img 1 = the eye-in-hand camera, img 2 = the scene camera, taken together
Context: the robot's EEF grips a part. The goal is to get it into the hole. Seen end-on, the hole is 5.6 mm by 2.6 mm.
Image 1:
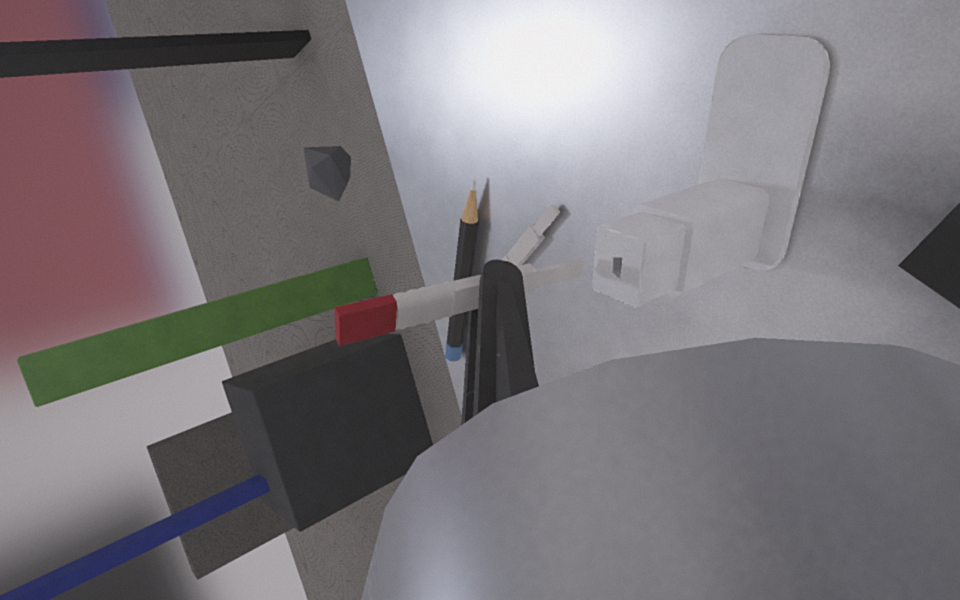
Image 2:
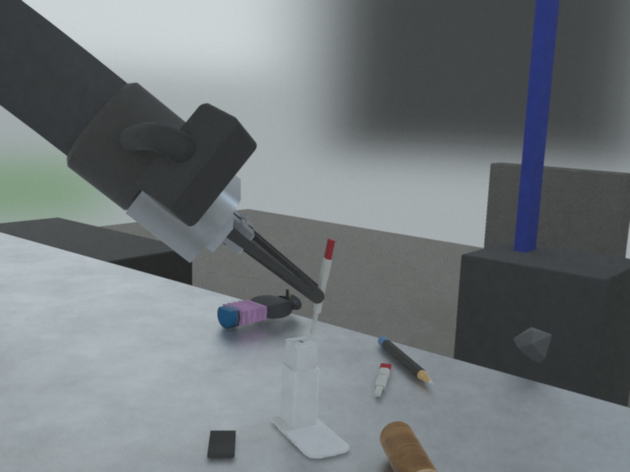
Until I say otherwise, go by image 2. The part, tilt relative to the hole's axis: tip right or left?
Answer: Left
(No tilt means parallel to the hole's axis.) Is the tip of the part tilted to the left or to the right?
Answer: The tip is tilted to the left.
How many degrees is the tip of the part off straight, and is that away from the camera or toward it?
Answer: 4°, toward the camera
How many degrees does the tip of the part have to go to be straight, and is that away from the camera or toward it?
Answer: 4°, away from the camera
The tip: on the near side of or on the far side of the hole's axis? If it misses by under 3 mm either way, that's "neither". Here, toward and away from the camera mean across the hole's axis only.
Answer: Far side
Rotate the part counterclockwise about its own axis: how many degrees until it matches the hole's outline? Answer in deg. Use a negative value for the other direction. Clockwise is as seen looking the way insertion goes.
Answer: 15
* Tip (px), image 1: (580, 266)
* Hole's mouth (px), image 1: (616, 267)
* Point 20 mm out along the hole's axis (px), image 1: (560, 290)
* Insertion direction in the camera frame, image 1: [0.77, -0.29, 0.57]
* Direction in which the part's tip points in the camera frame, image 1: [0.87, -0.22, 0.45]
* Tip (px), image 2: (312, 334)
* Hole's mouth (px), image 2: (301, 341)
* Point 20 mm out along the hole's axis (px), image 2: (302, 311)
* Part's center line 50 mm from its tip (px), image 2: (327, 259)
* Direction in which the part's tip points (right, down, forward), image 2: [-0.20, 0.98, 0.10]
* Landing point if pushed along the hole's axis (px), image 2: (311, 339)
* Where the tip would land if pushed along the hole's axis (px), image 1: (589, 263)
